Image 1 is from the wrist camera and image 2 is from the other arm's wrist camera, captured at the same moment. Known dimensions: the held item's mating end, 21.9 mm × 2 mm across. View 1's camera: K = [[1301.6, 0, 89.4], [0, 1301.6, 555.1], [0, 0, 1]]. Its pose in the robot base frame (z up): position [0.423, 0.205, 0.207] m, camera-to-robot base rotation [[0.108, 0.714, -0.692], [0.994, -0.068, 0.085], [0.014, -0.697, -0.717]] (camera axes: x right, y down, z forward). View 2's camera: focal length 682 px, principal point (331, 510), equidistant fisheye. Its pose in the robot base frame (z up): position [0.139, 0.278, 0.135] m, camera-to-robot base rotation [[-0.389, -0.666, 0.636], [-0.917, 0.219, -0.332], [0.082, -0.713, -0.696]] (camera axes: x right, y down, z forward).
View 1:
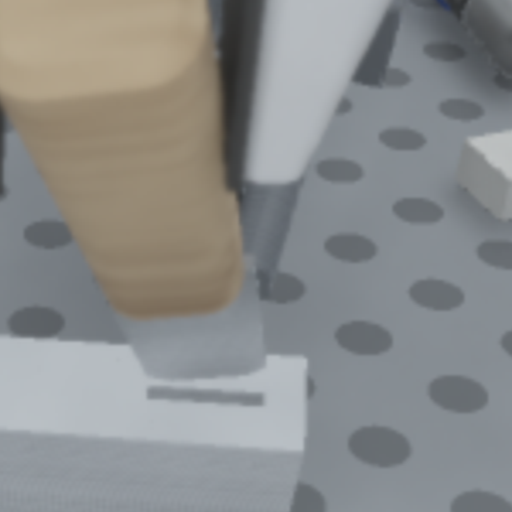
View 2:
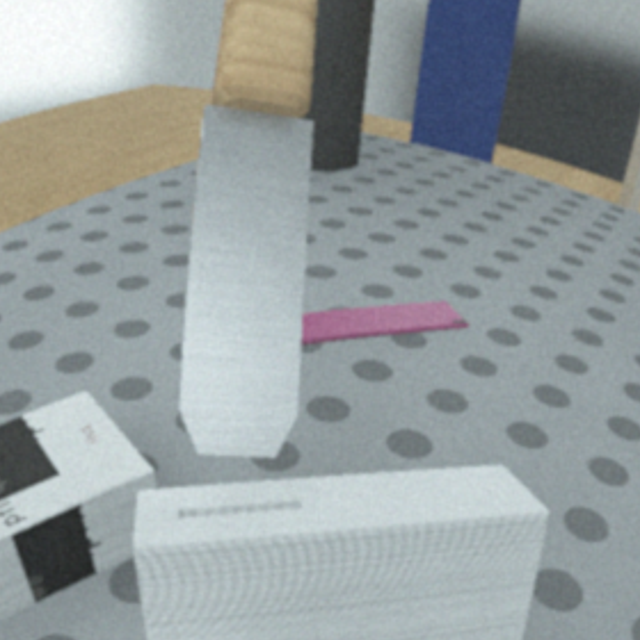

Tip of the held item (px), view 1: (209, 375)
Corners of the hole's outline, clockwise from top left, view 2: (177, 509), (299, 500), (302, 508), (178, 518)
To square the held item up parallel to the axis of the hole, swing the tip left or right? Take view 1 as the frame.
Left
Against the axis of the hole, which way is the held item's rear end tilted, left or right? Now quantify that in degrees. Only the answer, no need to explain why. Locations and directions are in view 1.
Left, 5 deg
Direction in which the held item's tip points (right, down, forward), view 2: [-0.04, 1.00, 0.06]
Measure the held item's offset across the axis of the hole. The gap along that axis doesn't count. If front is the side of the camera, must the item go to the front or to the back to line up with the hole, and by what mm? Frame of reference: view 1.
To the back, 2.2 mm.
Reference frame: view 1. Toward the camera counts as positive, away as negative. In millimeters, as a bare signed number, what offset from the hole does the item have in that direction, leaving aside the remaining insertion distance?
2.2
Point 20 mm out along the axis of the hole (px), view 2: (236, 407)
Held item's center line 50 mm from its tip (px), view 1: (185, 305)
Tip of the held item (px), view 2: (236, 455)
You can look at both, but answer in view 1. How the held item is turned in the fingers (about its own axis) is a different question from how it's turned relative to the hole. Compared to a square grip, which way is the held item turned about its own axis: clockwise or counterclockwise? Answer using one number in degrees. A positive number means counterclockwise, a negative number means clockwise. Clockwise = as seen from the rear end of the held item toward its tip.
+2
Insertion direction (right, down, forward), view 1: [0.01, 0.46, 0.89]
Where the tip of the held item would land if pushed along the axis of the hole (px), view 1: (205, 405)
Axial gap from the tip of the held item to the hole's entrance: 9.8 mm
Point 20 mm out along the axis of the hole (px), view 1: (212, 333)
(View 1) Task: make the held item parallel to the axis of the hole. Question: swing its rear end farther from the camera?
Yes
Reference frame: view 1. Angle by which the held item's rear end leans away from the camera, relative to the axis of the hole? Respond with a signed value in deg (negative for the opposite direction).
-24
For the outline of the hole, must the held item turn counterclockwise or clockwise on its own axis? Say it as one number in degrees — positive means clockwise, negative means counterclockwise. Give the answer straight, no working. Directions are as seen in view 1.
+6
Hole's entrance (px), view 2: (240, 508)
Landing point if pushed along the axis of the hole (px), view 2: (238, 503)
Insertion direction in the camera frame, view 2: [-0.02, 0.88, 0.47]
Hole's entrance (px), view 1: (205, 395)
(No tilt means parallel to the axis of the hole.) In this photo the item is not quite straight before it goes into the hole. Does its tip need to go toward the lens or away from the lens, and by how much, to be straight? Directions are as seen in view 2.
Away from the lens, 24°
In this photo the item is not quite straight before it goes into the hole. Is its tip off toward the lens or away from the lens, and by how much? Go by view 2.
Toward the lens, 24°
